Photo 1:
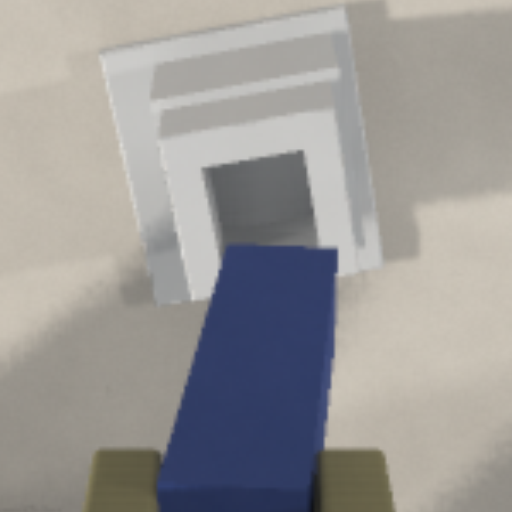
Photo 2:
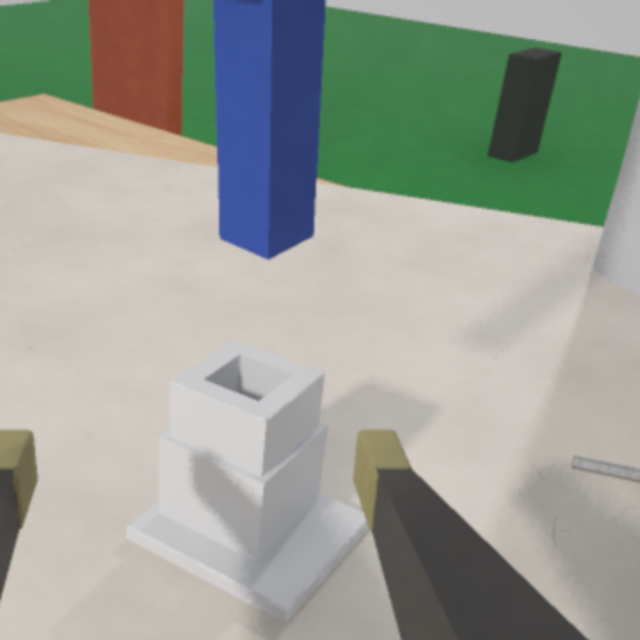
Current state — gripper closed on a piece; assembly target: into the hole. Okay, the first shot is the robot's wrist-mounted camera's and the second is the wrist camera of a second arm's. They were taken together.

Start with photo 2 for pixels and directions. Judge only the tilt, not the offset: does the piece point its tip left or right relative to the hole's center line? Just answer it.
right

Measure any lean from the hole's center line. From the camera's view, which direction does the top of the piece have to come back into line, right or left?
Right

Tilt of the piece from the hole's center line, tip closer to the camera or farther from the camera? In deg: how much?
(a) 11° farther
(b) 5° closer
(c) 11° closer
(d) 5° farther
d

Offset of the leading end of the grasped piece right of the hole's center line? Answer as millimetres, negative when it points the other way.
2.0

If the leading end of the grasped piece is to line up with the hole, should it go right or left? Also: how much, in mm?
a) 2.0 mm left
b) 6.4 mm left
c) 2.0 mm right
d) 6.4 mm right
a

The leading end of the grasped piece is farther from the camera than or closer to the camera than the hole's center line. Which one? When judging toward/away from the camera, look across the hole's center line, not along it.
farther

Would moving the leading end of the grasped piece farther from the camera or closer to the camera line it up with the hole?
closer

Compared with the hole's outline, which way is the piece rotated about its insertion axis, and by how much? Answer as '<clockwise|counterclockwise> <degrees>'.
clockwise 10
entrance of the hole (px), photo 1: [261, 207]
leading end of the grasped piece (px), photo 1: [281, 297]
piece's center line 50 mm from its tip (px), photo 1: [250, 458]
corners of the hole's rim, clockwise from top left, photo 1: [201, 167], [303, 149], [319, 246], [220, 263]
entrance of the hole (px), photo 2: [248, 376]
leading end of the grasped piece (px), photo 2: [266, 237]
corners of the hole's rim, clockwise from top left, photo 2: [202, 379], [239, 354], [293, 374], [258, 401]
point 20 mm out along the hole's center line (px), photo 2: [253, 309]
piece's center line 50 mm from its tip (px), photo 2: [269, 19]
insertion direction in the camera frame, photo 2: [-0.02, 0.83, 0.56]
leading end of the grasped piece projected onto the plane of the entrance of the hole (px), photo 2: [256, 374]
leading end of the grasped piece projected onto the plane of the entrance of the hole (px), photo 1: [275, 211]
